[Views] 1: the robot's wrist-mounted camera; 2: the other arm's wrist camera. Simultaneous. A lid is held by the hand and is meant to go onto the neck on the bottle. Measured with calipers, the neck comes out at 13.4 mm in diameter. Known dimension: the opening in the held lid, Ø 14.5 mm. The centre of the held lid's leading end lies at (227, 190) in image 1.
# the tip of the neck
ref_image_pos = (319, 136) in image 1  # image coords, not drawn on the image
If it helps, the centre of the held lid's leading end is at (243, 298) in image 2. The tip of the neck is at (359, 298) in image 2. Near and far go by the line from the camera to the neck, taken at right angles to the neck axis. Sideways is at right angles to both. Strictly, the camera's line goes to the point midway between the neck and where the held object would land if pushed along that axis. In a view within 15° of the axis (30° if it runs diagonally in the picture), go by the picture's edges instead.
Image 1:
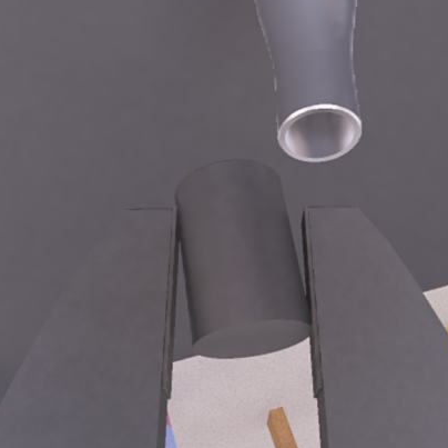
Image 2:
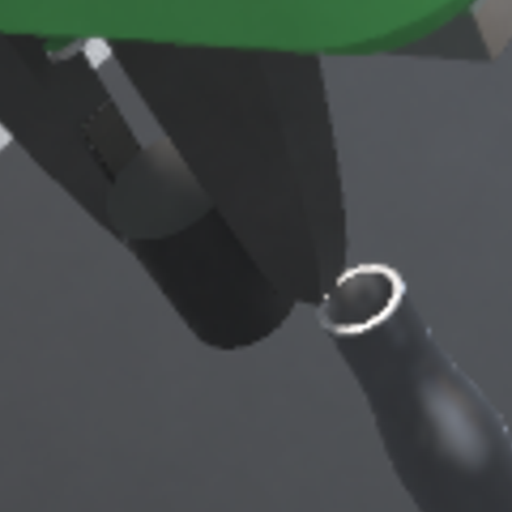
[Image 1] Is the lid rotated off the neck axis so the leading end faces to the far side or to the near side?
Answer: near side
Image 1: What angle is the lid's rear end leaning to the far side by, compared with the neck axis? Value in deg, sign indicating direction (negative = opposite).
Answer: 5
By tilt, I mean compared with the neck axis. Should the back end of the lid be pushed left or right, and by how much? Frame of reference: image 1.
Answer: Left, 8°
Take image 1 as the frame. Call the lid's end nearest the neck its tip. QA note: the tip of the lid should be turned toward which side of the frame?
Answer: Right
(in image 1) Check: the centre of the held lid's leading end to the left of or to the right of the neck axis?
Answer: left
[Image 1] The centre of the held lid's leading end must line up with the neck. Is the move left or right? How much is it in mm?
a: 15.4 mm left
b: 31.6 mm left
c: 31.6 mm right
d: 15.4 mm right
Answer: d
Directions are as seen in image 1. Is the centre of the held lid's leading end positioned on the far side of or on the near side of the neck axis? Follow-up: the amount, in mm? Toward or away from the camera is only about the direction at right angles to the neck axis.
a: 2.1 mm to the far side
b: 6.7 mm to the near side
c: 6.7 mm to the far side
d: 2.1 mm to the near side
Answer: c
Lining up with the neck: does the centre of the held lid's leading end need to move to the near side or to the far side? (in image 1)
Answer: near side
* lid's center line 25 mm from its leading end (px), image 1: (251, 331)
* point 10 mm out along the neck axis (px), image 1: (324, 187)
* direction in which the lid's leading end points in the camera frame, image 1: [-0.15, -0.90, 0.42]
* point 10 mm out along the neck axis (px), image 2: (331, 251)
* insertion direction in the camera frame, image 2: [0.31, 0.70, 0.65]
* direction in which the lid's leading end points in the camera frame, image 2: [0.22, 0.61, 0.76]
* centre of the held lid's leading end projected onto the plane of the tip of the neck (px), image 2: (256, 318)
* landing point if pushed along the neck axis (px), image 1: (227, 168)
